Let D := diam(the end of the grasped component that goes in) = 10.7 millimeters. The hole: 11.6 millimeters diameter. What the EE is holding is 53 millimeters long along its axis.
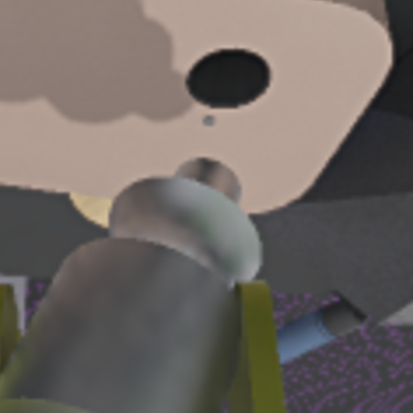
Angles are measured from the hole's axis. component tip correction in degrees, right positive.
-19

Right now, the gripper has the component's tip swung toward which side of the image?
Right

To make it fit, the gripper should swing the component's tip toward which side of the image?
Left

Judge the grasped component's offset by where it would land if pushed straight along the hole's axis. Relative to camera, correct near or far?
Near

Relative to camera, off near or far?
Far

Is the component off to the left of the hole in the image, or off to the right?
It's off to the left.

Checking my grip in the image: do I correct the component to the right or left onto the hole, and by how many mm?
Right, 4 mm

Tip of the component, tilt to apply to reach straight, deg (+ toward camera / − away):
15°

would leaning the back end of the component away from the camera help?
yes
